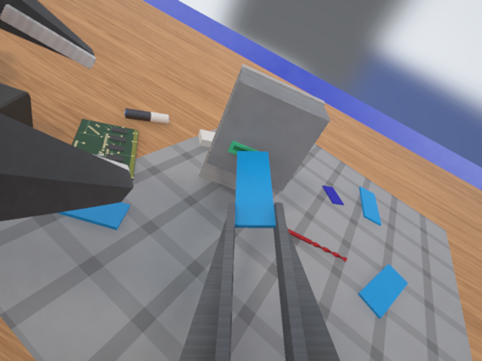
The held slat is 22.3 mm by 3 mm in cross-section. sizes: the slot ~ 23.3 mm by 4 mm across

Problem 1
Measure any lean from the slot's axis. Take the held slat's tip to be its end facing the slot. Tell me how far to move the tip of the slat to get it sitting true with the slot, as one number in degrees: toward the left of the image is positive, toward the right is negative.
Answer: -4°
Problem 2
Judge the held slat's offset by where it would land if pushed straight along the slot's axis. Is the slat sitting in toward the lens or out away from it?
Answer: in
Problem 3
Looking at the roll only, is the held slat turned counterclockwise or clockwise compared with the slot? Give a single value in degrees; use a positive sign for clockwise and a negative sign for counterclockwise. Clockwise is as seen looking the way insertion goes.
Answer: -22
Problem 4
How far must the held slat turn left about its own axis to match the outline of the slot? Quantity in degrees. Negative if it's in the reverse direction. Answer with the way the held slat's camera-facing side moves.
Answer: -22
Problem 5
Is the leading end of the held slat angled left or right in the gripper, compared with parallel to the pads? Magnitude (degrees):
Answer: 0 degrees
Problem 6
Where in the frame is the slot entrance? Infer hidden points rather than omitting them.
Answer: [247, 153]
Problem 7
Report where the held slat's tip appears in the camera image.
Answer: [252, 152]
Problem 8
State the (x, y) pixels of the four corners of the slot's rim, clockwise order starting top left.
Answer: [234, 145], [263, 157], [260, 161], [232, 150]
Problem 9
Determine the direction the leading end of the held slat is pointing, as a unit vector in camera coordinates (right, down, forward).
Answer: [0.01, -0.68, 0.74]
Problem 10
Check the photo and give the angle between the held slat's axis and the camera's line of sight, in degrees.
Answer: 37 degrees
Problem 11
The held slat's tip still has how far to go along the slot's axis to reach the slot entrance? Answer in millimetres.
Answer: 3 mm
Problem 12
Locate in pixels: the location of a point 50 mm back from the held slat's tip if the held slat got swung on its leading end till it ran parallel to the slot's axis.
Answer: [248, 197]
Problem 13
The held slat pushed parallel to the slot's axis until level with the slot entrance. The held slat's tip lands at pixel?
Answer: [252, 150]
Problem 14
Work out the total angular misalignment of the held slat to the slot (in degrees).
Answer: 7 degrees
